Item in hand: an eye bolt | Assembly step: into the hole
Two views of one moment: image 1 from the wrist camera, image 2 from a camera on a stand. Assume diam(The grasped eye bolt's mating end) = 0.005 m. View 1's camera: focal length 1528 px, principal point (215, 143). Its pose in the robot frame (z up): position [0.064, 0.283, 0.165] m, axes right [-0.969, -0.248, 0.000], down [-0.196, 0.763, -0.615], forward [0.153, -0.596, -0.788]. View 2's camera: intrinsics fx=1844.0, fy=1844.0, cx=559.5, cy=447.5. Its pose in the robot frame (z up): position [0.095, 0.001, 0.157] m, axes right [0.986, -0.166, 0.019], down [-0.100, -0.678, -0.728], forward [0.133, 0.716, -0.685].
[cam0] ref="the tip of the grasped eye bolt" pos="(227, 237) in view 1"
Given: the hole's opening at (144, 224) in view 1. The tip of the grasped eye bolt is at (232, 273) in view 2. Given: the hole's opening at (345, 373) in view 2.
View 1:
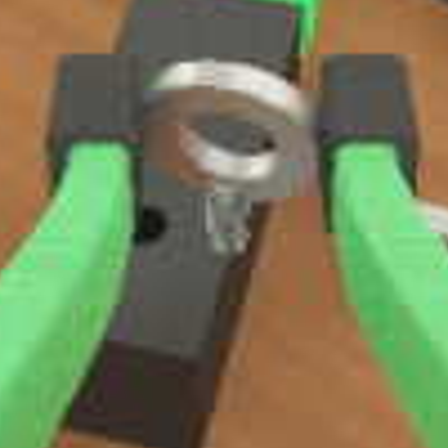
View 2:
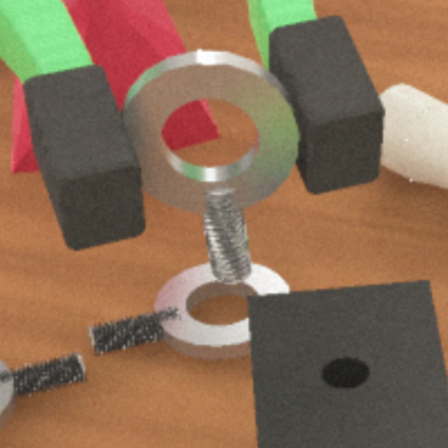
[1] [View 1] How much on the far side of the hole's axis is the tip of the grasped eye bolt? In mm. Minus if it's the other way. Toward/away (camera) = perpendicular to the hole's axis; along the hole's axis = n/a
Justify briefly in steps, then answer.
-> View 1: bottom at (227, 237), hole at (144, 224)
View 2: bottom at (232, 273), hole at (345, 373)
Let g be the gap along the axis, d the offset away from view 1's camera, and s the offset to the right in view 1
s ≈ 10.0 mm
In view 1 it looks -2.1 mm out along the axis: 0.57 g + 0.82 d - 0.04 s = -2.1
In view 2 it looks 13.2 mm out along the axis: 0.76 g - 0.62 d - 0.2 s = 13.2
Solving: g = 11.7 mm, d = -10.2 mm
Final answer: -10.2
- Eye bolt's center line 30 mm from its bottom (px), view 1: (234, 76)
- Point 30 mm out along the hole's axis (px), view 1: (134, 70)
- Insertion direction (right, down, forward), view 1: [0.00, 0.62, 0.79]
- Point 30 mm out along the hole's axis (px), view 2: (329, 174)
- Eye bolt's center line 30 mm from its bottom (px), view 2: (197, 57)
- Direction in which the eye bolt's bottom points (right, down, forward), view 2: [0.01, 0.74, 0.67]
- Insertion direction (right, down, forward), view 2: [-0.02, 0.73, 0.69]
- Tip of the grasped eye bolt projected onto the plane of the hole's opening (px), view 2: (241, 346)
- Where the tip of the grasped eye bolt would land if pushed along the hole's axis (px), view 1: (226, 291)
